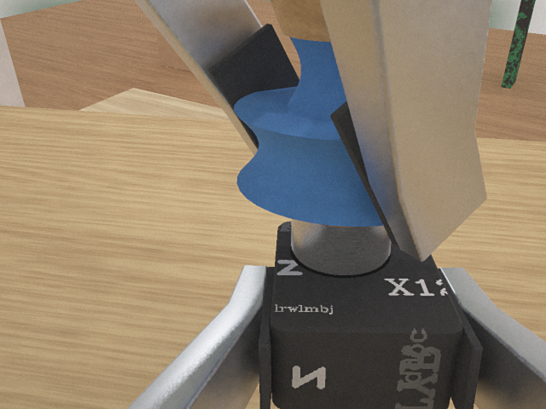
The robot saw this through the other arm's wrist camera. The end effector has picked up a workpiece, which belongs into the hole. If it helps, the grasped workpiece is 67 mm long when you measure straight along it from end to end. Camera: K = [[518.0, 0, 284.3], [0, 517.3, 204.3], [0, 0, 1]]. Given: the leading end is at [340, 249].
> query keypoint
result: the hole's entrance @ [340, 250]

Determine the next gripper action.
It's lined up and straight, so slide it straight in.
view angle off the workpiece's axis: 60°
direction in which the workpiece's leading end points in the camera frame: [0.00, 0.91, 0.42]
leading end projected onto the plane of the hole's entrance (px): [340, 250]
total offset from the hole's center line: 0.1 mm
